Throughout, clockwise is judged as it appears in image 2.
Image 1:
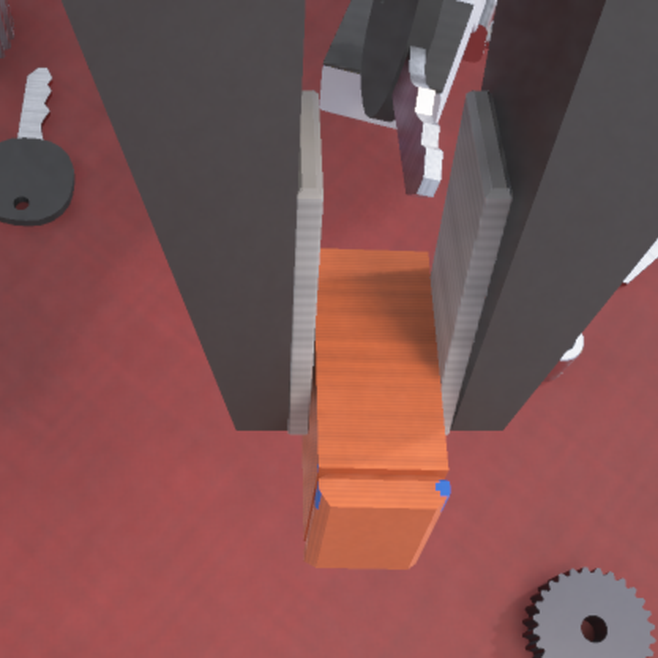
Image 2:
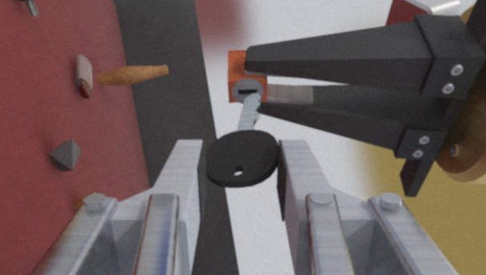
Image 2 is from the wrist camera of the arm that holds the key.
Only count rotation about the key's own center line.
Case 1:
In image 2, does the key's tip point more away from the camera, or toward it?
Away
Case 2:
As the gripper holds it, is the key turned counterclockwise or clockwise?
Counterclockwise
